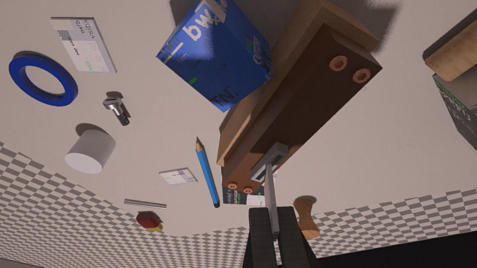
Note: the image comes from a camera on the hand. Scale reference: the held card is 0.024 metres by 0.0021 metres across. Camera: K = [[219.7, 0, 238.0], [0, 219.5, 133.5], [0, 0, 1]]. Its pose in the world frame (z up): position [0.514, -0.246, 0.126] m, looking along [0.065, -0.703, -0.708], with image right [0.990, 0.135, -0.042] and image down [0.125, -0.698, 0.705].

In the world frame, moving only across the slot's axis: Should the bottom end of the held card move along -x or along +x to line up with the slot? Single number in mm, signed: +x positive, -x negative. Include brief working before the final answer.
Move right ≈ 0.8 mm, along [0.96, 0.26, 0.00]
Move farther from the camera ≈ -1.1 mm, along [0.26, -0.96, 0.00]
x: 0.8 × 0.96 + -1.1 × 0.26 = 0.5 mm
=> +0.5
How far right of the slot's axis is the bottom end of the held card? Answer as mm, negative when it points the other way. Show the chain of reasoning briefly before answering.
Leading end at [267, 176], slot at [268, 168]
Gap along the axis ≈ 4.5 mm
Pushed straight in, it lands at [266, 169]
Its miss has a component of 1.6 px left
Scale that way ≈ 1.88 px/mm
Offset = 1.6 / 1.88 = 0.9 mm
=> -0.9
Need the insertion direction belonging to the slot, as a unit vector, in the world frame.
[0.00, 0.00, -1.00]
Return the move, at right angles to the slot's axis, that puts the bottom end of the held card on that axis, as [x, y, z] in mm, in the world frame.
[0.5, 1.3, 0.0]
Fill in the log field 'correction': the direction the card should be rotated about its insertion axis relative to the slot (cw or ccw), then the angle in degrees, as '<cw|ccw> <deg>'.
cw 26
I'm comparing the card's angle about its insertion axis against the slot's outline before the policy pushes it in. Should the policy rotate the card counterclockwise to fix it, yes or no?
No.
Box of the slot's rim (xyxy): [255, 154, 283, 180]
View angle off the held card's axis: 58 degrees
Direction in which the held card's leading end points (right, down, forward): [0.01, -0.73, 0.69]
